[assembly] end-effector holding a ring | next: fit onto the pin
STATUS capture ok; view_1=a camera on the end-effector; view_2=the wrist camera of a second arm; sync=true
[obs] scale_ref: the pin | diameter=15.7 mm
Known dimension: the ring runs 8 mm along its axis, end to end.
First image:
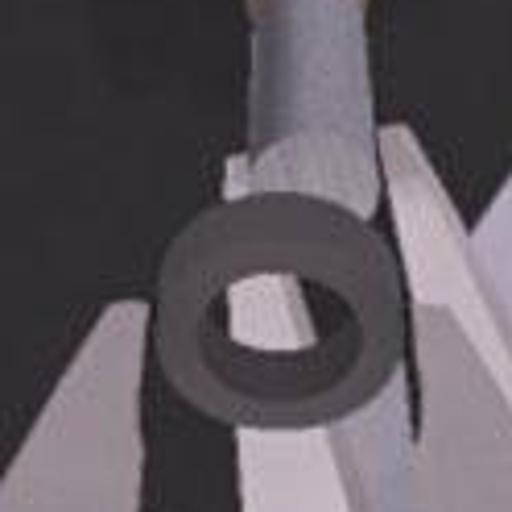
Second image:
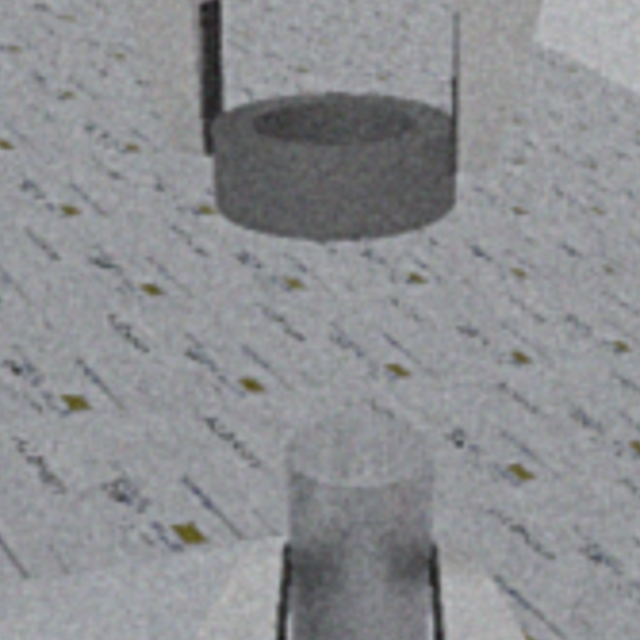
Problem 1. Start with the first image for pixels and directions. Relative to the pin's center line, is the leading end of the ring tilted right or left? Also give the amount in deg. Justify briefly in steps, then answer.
Leading end at (280, 288)
10 mm back along its center line: (279, 352)
If it were straight, that would be at (279, 352)
The difference has a component of 0.0 px left
At about 10.43 px/mm, that's 0.0 / 10.43 = 0.0 mm
Its back end leans asin(0.0 / 10) = 0° that way
Final answer: 0°
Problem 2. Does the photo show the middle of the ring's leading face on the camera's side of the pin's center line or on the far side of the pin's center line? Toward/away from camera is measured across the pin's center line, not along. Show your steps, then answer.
The first image: leading end at (280, 288), pin at (312, 190)
The second image: leading end at (335, 200), pin at (360, 448)
Let g be the gap along the axis, d the offset away from the first image's camera, and s the offset to the right in the first image
s ≈ -3.6 mm
In the first image it looks 9.9 mm out along the axis: 0.56 g + 0.83 d + 0.02 s = 9.9
In the second image it looks 24.8 mm out along the axis: 0.88 g - 0.47 d - 0.1 s = 24.8
Solving: g = 25.1 mm, d = -4.9 mm
Final answer: camera's side
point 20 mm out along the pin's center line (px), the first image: (315, 295)
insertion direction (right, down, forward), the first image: [-0.03, -0.45, 0.89]
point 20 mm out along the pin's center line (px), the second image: (360, 269)
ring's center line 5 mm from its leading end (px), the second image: (334, 153)
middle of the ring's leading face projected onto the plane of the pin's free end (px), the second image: (336, 423)
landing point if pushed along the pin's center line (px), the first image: (280, 154)
